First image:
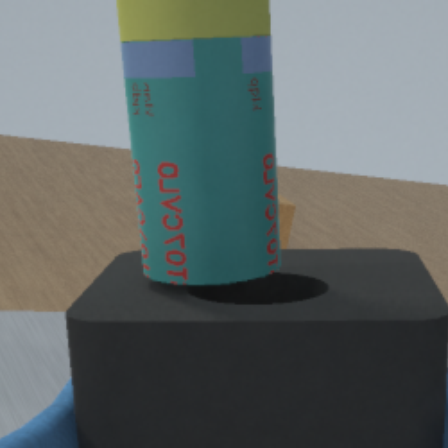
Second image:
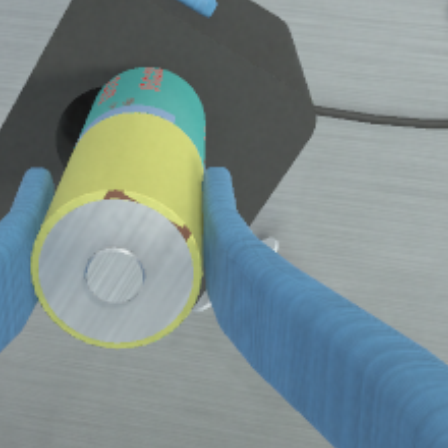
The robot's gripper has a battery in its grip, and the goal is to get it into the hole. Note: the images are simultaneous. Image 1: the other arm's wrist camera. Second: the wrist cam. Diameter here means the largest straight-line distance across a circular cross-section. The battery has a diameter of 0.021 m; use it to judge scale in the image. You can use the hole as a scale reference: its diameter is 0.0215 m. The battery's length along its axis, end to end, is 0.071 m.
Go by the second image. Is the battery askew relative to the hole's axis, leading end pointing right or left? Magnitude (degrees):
right, 1 degree
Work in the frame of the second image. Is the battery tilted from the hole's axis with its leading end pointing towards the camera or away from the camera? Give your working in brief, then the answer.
Leading end at (147, 123)
50 mm back along its center line: (127, 216)
If it were straight, that would be at (128, 230)
The difference has a component of 13.0 px towards the camera
At about 6.61 px/mm, that's 13.0 / 6.61 = 2.0 mm
Its back end leans asin(2.0 / 50) = 2° that way, so its leading end points away from the camera
Final answer: away
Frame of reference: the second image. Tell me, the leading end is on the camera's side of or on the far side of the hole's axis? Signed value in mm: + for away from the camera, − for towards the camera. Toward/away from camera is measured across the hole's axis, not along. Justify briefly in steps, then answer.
The second image: leading end at (147, 123), hole at (113, 142)
The first image: leading end at (212, 270), hole at (257, 287)
Let g be the gap along the axis, d the offset away from the second image's camera, and s the offset to the right in the second image
s ≈ 5.5 mm
In the second image it looks -4.9 mm out along the axis: 0.32 g + 0.95 d - 0.04 s = -4.9
In the first image it looks 2.7 mm out along the axis: 0.97 g + 0.06 d + 0.22 s = 2.7
Solving: g = 1.9 mm, d = -5.6 mm
Final answer: -5.6
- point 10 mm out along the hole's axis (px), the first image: (256, 220)
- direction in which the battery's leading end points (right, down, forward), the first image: [0.04, 0.92, 0.39]
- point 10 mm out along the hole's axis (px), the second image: (108, 159)
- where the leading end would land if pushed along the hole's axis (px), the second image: (148, 120)
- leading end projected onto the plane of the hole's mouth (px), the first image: (213, 282)
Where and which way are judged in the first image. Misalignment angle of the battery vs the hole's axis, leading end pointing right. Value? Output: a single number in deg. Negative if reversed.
+2
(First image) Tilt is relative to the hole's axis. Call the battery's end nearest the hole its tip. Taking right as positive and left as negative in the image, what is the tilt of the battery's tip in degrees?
2°
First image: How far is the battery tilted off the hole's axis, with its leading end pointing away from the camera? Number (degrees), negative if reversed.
+1
